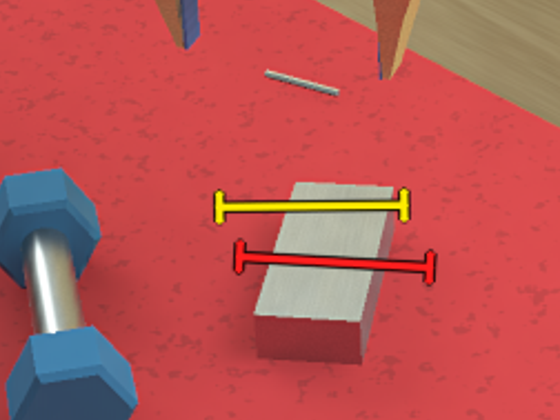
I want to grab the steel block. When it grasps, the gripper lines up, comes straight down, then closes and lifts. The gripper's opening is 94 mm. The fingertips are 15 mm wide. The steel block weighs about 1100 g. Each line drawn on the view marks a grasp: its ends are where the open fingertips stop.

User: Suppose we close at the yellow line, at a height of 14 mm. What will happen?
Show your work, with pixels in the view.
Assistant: Open fingertips: [219, 207] and [404, 205]
Way in: clear.
The fingers overlap it by 11 mm from their tips.
Width at the pads: 49 mm
Once gripped, the pads press on it head-on.
Weight: about 1100 g
Center of mass: [327, 269], 54 mm horizontally from the middle of where it's gripped
That's more twist than the pads can resist.
Answer: It swings in the fingers, since they grip too far from its center of mass.
